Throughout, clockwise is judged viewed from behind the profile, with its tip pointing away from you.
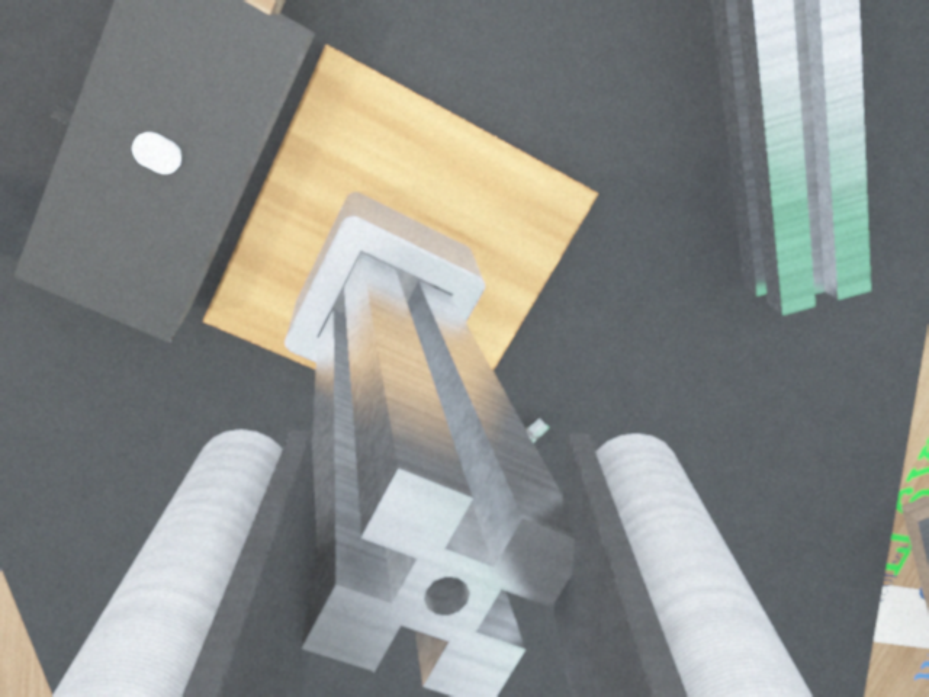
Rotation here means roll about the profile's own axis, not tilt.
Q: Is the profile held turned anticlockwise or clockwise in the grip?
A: clockwise
